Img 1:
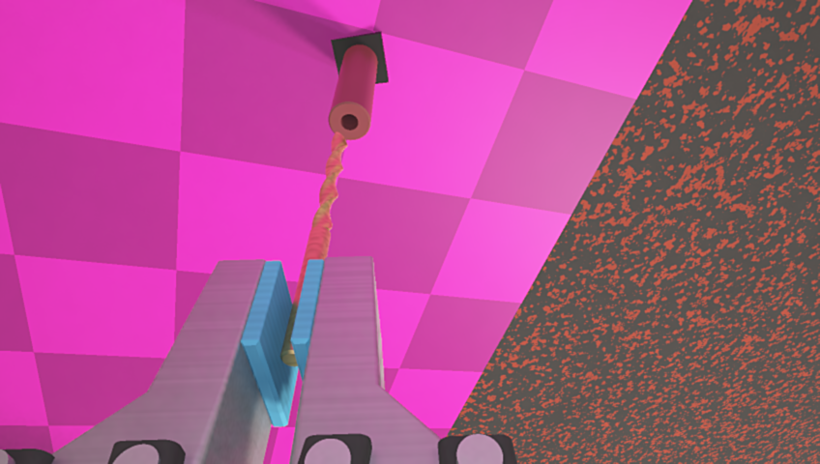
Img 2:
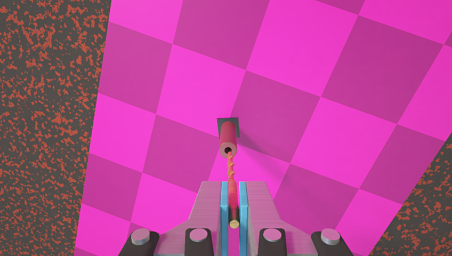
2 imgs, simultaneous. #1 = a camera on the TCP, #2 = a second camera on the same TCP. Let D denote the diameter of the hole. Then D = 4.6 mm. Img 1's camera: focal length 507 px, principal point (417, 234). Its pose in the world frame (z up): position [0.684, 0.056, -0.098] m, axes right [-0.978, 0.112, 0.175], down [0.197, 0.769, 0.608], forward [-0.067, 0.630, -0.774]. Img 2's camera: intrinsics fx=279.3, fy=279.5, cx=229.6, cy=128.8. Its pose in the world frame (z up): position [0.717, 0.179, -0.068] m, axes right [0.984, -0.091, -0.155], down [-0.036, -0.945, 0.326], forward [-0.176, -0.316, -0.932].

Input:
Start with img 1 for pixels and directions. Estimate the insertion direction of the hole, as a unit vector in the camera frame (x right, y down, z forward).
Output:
[-0.02, -0.63, 0.77]
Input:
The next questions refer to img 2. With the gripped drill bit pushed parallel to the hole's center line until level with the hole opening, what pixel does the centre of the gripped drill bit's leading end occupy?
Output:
(230, 149)
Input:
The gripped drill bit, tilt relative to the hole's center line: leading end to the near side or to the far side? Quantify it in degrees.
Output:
far side, 2°
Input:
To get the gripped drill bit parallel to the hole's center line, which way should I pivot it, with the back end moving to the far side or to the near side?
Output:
far side
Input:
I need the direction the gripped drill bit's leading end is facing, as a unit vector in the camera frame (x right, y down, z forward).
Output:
[-0.02, -0.29, 0.96]
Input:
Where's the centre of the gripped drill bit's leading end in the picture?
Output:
(230, 154)
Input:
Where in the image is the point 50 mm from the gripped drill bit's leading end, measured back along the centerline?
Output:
(233, 201)
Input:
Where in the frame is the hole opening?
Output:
(228, 150)
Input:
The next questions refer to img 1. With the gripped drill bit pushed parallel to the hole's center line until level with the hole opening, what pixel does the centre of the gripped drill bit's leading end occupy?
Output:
(343, 124)
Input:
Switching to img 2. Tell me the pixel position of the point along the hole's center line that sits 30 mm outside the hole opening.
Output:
(227, 174)
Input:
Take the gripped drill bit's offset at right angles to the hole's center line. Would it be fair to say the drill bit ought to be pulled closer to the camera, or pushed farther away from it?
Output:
pushed
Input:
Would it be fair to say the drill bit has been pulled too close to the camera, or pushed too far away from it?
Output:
pulled
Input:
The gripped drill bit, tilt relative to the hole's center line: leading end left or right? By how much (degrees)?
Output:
left, 1°
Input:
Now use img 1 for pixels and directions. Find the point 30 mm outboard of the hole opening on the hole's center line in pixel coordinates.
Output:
(337, 187)
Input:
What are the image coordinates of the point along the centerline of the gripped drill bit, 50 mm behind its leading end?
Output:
(309, 286)
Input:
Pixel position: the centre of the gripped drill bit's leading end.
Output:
(340, 138)
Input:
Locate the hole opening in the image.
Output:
(349, 122)
